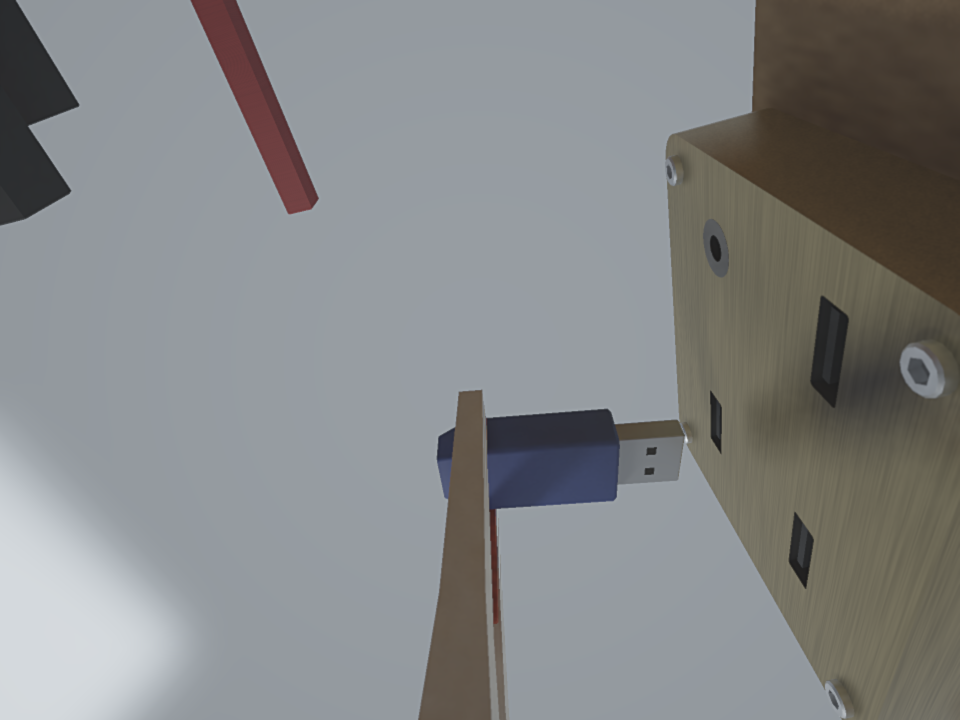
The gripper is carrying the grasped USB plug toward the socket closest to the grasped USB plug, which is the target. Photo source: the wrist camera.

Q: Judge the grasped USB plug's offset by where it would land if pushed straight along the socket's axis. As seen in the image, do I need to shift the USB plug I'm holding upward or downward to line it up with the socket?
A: upward
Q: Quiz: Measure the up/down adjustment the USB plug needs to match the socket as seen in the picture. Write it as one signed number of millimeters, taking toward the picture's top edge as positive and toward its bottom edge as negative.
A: +3 mm
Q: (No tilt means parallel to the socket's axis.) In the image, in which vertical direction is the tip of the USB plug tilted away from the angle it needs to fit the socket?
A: Down
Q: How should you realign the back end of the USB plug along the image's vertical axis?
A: Tilt it down
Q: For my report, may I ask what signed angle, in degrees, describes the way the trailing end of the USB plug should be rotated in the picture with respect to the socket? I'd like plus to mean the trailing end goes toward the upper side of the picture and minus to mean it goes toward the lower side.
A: -9.2°
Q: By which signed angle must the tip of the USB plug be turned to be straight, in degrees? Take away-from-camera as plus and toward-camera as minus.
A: -2.2°
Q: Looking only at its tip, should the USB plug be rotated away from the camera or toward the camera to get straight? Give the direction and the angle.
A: Toward the camera, 2.2°
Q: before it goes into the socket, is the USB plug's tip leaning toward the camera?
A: no
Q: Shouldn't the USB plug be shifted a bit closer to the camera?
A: Yes
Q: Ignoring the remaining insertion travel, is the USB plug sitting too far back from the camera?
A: Yes.
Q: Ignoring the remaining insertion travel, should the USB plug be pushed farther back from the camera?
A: No.
